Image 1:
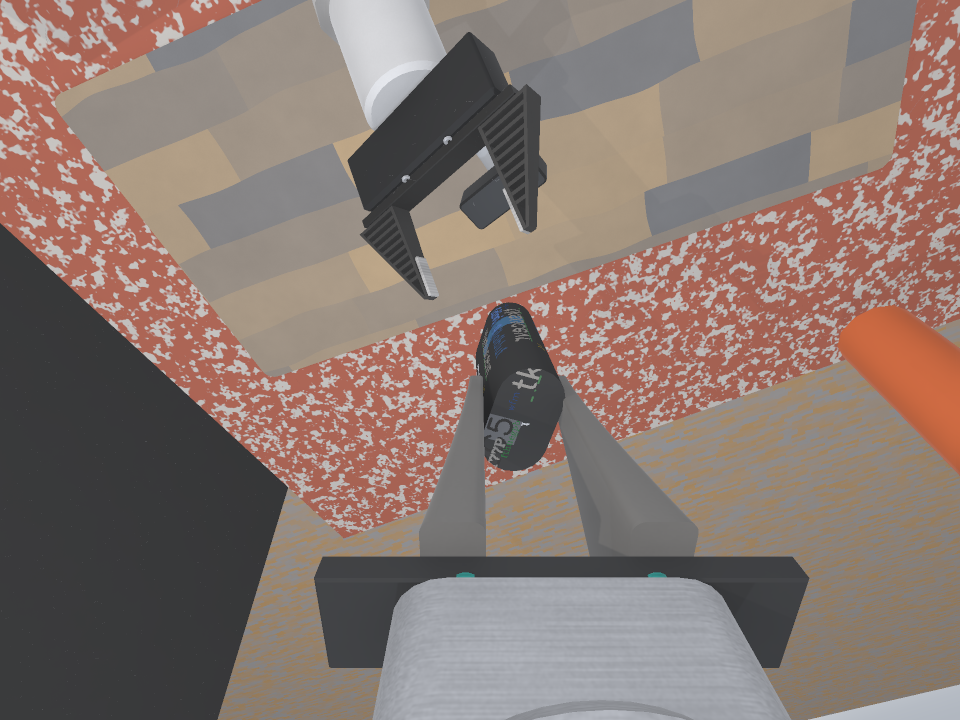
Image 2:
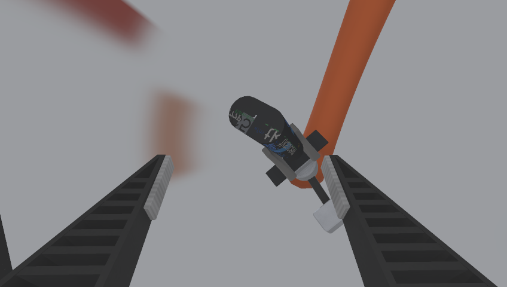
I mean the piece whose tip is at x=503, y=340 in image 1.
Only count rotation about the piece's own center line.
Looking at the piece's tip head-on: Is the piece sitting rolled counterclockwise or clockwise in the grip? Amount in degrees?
Counterclockwise, 17°

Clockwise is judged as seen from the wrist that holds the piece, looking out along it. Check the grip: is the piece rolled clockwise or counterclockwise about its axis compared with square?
Clockwise

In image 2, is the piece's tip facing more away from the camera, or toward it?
Toward

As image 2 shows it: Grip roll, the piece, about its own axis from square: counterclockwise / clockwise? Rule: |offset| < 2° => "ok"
Counterclockwise
